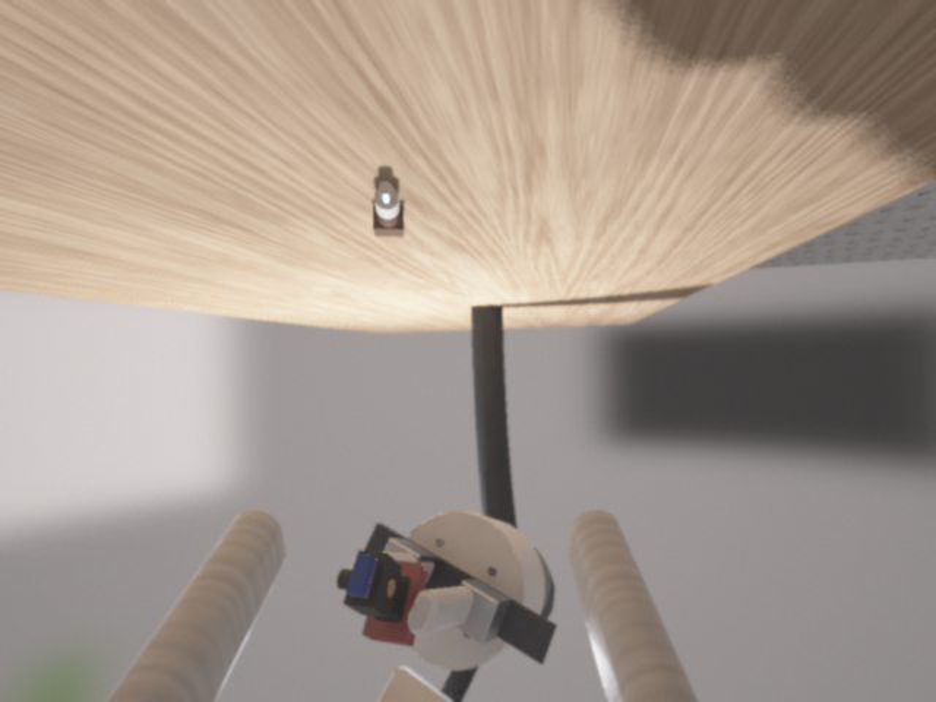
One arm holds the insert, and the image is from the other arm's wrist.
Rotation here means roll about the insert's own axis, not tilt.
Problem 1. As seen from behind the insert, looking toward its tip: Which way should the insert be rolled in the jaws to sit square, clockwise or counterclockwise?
counterclockwise
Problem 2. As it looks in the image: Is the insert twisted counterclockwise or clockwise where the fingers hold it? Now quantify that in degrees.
21° counterclockwise
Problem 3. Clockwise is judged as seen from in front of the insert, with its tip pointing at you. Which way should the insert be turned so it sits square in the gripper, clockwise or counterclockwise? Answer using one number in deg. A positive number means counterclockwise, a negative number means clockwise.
-21
